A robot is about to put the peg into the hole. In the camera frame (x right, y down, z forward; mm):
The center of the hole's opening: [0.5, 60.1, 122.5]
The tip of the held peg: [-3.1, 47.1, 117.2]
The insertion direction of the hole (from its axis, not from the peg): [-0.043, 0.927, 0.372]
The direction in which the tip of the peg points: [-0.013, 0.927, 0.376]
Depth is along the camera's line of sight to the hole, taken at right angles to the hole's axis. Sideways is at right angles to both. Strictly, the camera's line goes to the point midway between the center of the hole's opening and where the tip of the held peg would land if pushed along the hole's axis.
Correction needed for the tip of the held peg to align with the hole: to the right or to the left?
right
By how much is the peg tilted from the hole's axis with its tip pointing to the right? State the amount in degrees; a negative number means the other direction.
2
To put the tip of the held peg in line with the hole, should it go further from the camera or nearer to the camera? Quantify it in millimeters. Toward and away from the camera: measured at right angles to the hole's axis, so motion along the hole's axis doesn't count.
0.2 mm further
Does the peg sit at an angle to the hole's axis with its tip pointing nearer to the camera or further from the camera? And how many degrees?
0°
